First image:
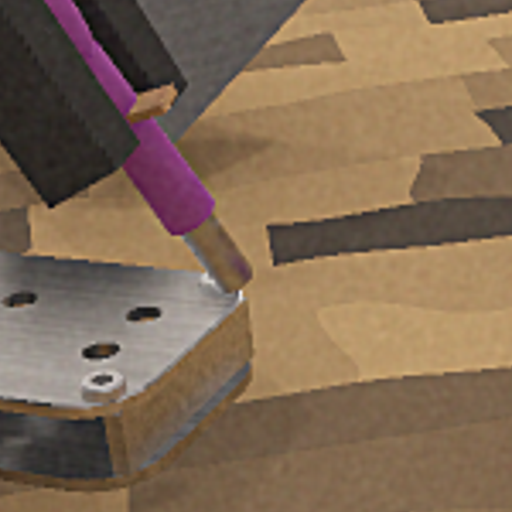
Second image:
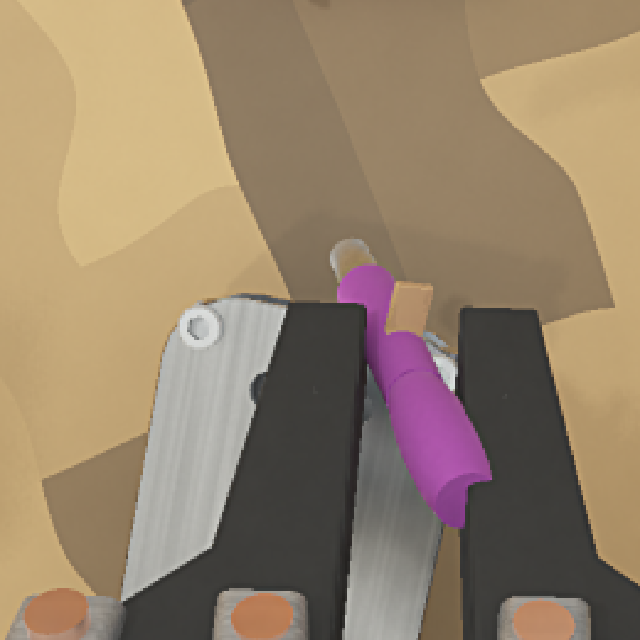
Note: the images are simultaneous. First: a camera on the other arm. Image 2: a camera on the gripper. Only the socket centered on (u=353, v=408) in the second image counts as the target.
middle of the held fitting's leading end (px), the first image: (237, 279)
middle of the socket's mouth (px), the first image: (101, 351)
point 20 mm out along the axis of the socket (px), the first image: (78, 224)
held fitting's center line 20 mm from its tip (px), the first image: (159, 173)
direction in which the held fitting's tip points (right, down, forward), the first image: [0.49, 0.58, 0.65]
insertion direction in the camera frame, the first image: [0.09, 0.81, 0.58]
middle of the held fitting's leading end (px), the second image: (350, 256)
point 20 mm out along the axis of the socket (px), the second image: (337, 431)
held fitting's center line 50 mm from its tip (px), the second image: (441, 447)
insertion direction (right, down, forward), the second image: [0.02, -0.12, 0.99]
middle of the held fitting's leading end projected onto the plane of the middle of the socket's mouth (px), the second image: (358, 255)
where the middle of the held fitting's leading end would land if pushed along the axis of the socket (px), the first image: (246, 357)

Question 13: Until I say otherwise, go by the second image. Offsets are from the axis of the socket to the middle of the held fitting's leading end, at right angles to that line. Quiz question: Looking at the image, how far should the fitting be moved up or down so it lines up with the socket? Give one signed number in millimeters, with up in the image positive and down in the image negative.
-23.2 mm

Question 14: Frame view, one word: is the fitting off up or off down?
up

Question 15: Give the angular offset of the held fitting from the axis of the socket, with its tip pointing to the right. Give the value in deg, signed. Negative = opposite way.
-16

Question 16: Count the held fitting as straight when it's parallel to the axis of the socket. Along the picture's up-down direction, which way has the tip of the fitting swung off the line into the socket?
Upward

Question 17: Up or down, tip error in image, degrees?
Up 21°
